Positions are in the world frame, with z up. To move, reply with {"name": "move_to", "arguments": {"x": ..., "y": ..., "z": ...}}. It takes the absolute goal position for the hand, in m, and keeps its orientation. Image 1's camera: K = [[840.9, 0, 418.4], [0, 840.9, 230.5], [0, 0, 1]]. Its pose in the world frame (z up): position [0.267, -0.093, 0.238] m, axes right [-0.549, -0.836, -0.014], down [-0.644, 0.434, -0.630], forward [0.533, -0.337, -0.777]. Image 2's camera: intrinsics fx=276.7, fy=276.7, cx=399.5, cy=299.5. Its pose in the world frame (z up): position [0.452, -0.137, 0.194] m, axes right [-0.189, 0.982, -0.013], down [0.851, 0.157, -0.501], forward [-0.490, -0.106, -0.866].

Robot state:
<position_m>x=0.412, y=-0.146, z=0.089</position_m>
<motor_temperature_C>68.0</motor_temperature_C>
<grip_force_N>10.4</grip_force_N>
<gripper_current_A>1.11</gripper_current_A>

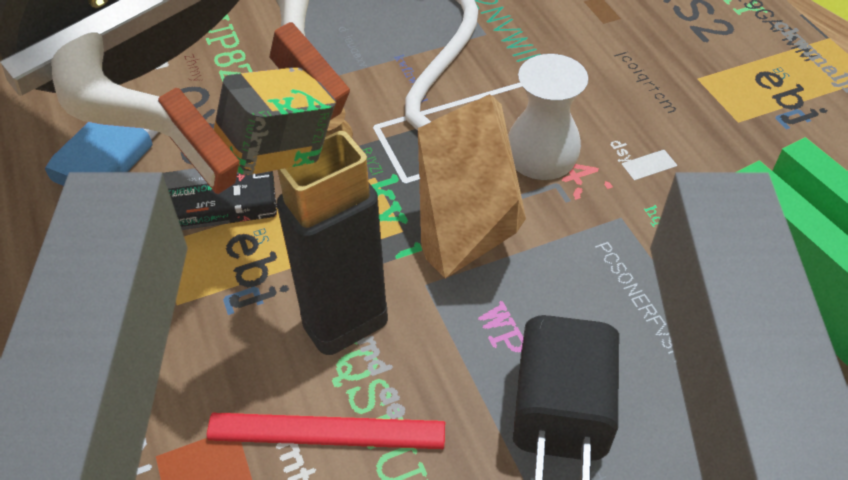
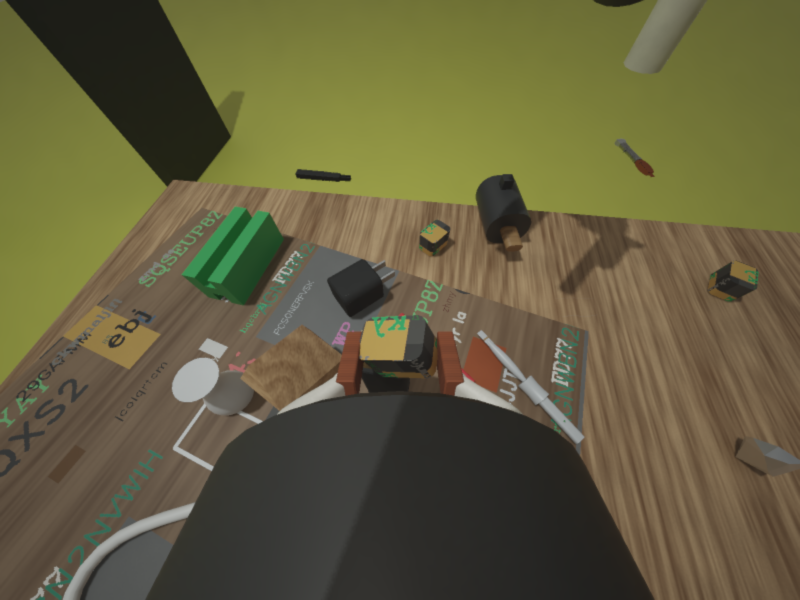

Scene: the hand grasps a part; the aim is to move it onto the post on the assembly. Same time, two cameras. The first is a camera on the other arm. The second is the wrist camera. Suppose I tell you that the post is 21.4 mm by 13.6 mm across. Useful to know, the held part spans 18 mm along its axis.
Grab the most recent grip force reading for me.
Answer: 10.4 N
